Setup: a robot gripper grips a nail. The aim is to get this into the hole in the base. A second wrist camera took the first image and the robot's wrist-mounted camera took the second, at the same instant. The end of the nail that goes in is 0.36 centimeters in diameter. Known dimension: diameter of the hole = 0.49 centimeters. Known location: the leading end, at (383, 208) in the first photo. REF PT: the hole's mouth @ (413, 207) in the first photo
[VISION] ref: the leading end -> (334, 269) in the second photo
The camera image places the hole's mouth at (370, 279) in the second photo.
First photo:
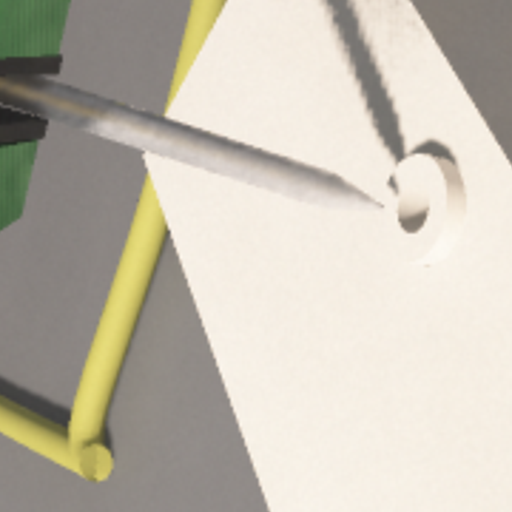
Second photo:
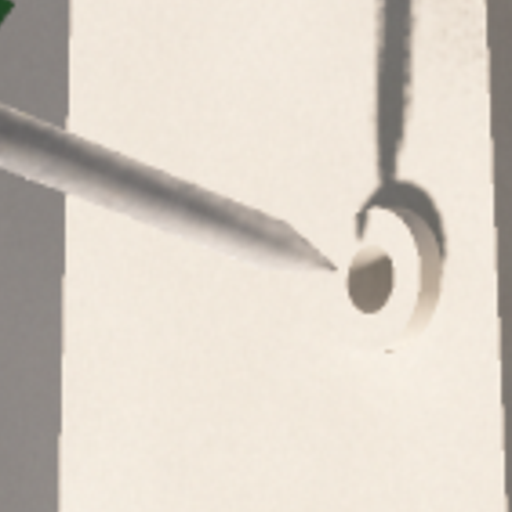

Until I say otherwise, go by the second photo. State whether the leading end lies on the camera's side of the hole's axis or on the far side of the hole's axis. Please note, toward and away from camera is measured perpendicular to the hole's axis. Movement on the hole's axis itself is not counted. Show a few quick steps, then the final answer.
The second photo: leading end at (334, 269), hole at (370, 279)
The first photo: leading end at (383, 208), hole at (413, 207)
Let g be the gap along the axis, d the offset away from the second photo's camera, and s the offset downward in the second photo
s ≈ -0.8 mm
In the second photo it looks 2.6 mm out along the axis: 0.74 g + 0.68 d = 2.6
In the first photo it looks 0.5 mm across the axis (down is positive): 0.72 d + 0.69 s = 0.5
Solving: g = 2.2 mm, d = 1.5 mm
Final answer: Far side
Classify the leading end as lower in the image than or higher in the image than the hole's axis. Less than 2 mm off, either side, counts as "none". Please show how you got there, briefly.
Leading end at (334, 269), hole at (370, 279)
Gap along the axis ≈ 2.1 mm
Pushed straight in, it lands at (356, 269)
Its miss has a component of 10.8 px up in the image
Scale that way ≈ 14.11 px/mm
Offset = 10.8 / 14.11 = 0.8 mm
Final answer: none
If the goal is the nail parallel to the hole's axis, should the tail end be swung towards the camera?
Yes
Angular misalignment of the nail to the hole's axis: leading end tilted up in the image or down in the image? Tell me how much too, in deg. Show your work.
Leading end at (334, 269)
20 mm back along its center line: (96, 174)
If it were straight, that would be at (93, 277)
The difference has a component of 105.0 px up in the image
At about 15.65 px/mm, that's 105.0 / 15.65 = 6.7 mm
Its tail end leans asin(6.7 / 20) = 20° that way, so its leading end points down in the image
Final answer: Down, 20 degrees
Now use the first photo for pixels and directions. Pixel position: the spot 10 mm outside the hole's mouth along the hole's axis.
(322, 192)
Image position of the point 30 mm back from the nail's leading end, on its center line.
(81, 109)
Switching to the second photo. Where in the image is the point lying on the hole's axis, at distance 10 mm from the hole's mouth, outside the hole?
(259, 283)
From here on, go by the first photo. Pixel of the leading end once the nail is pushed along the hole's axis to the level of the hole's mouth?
(402, 211)
